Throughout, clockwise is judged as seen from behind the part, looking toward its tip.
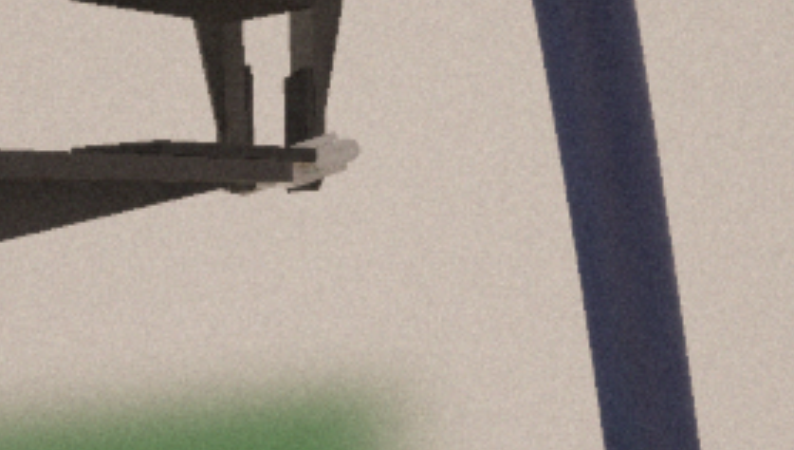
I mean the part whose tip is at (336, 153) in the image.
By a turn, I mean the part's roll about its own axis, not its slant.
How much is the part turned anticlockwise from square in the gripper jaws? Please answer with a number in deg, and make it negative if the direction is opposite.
-17

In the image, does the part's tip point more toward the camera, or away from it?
toward

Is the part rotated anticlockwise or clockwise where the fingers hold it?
clockwise
